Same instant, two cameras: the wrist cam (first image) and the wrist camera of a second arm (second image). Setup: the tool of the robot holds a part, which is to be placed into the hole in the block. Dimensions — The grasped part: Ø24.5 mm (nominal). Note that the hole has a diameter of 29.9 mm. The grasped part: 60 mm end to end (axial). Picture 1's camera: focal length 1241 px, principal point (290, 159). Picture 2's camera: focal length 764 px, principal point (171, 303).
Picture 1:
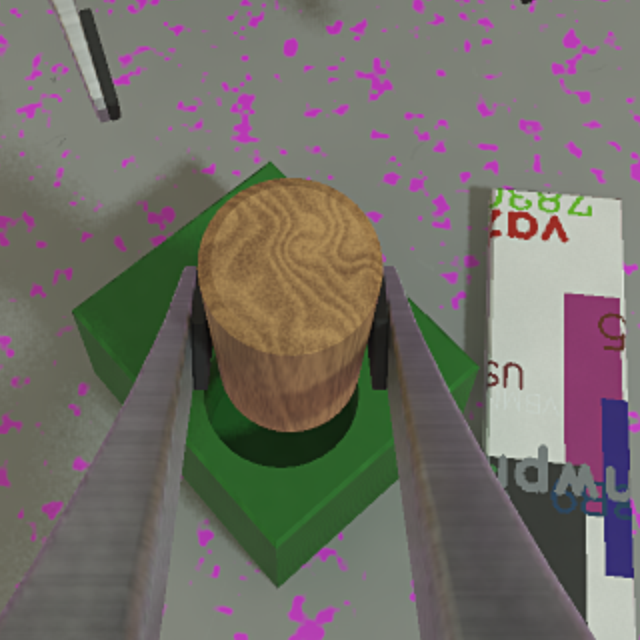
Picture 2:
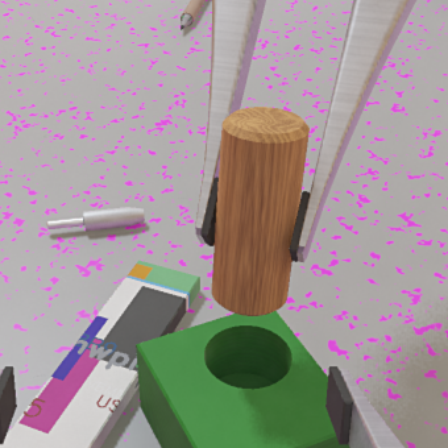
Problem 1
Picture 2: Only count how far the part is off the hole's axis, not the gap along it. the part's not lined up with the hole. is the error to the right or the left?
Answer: to the left
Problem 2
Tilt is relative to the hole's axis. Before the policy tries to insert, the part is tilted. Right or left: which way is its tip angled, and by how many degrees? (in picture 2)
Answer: Left, 2 degrees
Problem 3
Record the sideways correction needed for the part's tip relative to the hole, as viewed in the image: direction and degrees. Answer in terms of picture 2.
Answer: Right, 2°
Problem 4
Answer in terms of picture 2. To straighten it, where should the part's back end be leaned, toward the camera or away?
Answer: It should be leaned toward the camera.
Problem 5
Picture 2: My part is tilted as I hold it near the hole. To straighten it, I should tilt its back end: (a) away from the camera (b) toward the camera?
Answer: b
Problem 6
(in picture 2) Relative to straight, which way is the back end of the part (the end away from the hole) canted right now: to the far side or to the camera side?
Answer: Far side
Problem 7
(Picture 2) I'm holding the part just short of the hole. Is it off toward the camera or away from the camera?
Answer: It's off away from the camera.
